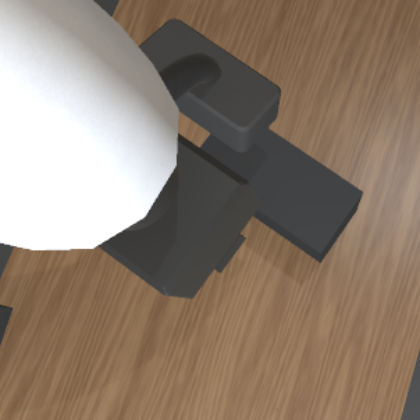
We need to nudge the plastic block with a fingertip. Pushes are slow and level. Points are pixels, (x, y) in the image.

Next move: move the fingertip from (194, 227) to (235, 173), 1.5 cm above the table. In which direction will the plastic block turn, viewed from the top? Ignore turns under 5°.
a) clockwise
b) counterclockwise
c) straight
a
